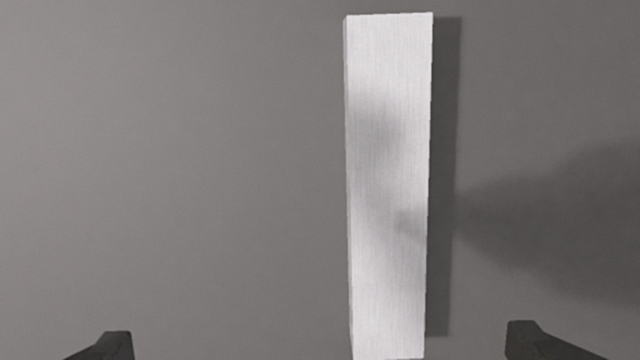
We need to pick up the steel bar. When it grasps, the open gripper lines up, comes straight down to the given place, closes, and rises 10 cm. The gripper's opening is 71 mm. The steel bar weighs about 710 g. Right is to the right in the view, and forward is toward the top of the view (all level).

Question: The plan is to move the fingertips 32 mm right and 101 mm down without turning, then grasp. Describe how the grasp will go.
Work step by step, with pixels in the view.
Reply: Open fingertips: (307, 194) and (479, 190)
Their height above the table: 11 mm
Way in: clear.
The fingers overlap it by 10 mm from their tips.
Width at the pads: 29 mm
Once gripped, the pads press on it head-on.
Weight: about 710 g
Center of mass: (384, 196), 2 mm horizontally from the middle of where it's gripped
The pads can hold that.
Answer: It's held firmly, and lifts cleanly.

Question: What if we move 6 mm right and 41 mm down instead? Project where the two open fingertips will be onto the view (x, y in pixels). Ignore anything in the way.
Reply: (211, 256) and (463, 250)
